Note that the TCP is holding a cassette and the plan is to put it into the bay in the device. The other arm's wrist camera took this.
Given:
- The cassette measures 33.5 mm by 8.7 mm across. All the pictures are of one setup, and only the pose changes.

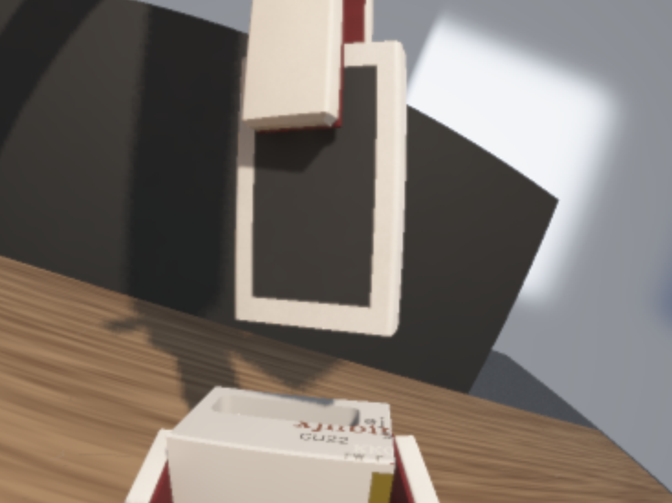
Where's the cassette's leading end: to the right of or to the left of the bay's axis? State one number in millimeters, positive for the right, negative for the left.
6
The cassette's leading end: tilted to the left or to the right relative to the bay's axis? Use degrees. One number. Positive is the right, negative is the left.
1
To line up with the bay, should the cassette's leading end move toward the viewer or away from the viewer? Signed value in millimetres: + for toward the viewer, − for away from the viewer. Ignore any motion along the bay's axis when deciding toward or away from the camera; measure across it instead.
-11
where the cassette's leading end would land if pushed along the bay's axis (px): (308,431)

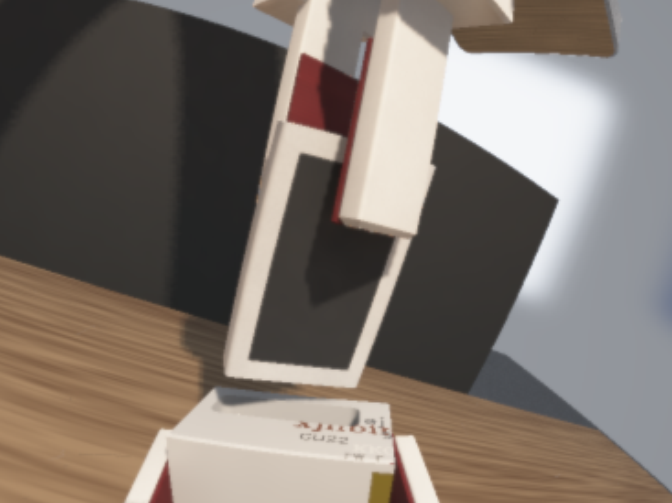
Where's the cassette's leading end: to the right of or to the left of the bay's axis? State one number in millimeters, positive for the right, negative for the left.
1
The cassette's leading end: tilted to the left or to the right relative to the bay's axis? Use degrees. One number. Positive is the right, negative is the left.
-12
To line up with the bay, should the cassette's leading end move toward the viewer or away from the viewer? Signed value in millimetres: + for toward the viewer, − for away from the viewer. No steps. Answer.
3
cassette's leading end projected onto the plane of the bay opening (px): (289,405)

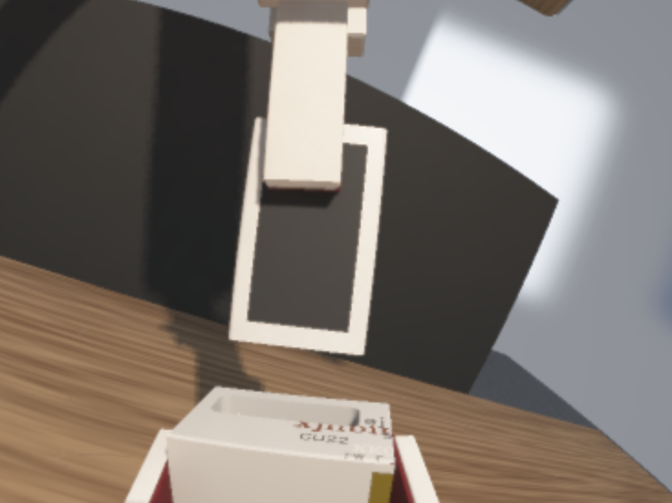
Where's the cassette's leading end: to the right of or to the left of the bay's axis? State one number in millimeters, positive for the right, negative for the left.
2
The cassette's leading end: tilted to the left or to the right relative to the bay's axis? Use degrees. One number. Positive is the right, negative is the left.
-4
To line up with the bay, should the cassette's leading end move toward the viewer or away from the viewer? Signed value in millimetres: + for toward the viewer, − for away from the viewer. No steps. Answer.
7
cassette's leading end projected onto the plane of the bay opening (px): (294,400)

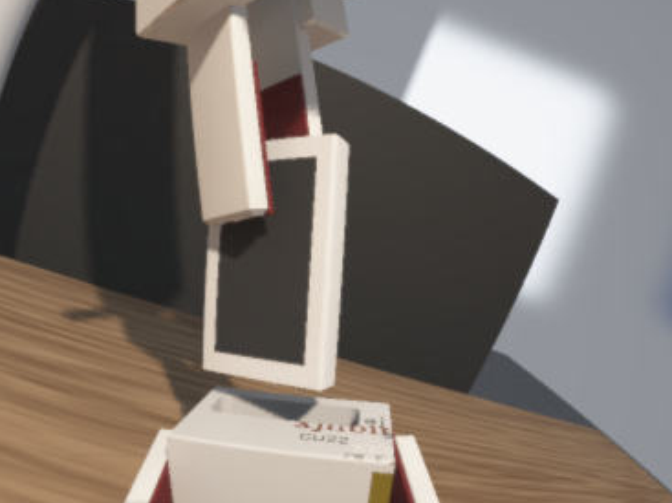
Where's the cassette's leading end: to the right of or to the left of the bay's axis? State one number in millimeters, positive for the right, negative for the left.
-5
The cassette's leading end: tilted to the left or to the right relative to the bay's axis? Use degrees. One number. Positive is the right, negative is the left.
-1
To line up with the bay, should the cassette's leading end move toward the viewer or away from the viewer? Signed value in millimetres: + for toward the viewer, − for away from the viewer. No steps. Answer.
1
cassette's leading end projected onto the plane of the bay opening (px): (264,407)

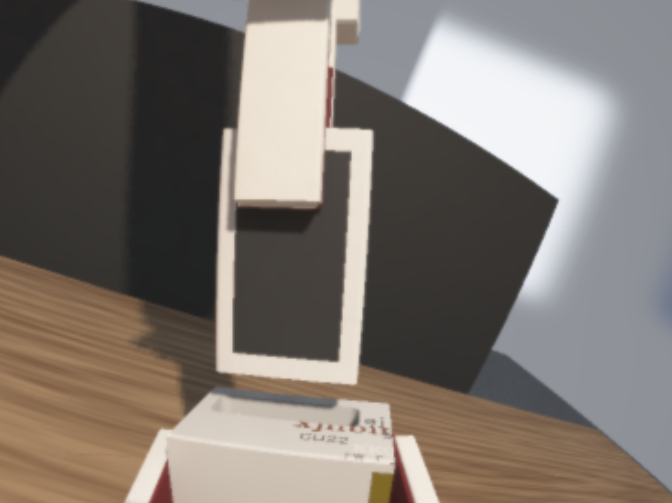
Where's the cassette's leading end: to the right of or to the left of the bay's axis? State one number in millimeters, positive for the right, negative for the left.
0
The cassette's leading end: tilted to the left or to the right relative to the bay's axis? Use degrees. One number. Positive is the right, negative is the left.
0
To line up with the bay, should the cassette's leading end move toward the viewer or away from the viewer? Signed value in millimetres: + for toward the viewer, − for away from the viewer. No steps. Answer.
0
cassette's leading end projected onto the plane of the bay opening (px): (285,410)

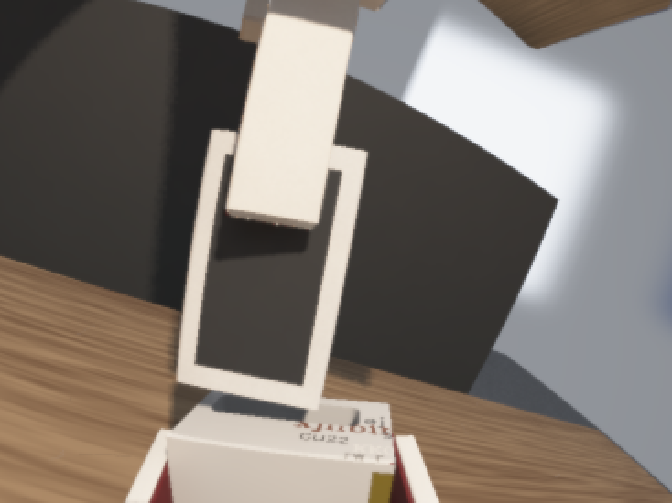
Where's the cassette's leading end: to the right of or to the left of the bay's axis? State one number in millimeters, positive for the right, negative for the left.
-9
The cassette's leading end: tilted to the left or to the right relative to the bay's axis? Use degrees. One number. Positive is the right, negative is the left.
-7
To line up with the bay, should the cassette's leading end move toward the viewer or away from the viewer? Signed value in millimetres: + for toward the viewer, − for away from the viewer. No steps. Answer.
-4
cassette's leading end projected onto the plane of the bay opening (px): (248,415)

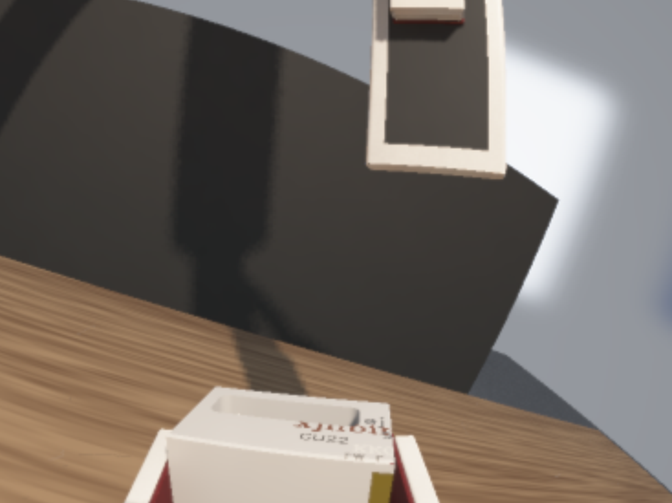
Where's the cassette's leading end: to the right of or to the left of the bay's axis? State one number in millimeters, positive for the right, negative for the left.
32
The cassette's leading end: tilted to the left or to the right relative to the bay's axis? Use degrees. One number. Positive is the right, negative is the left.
-1
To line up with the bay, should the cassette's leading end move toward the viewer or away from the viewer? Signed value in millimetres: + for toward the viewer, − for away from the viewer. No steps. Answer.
8
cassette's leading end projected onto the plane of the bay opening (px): (414,408)

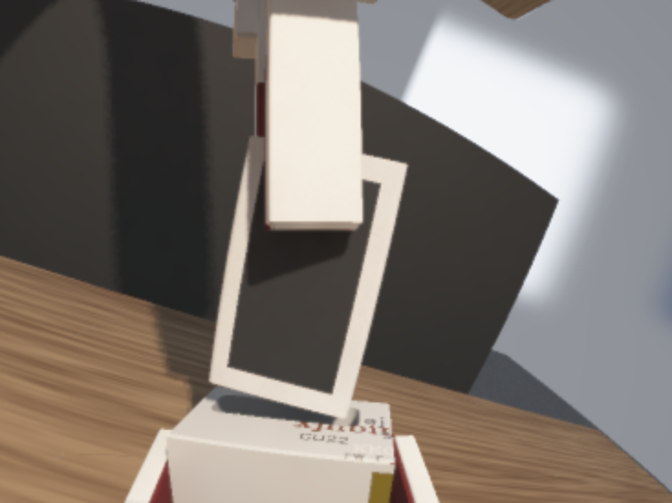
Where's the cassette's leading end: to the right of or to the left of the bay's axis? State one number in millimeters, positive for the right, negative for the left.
-2
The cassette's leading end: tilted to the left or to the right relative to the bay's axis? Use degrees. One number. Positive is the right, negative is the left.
-9
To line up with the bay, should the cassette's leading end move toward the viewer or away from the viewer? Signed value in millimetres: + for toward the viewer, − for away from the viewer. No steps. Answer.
-2
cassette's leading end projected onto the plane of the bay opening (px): (278,413)
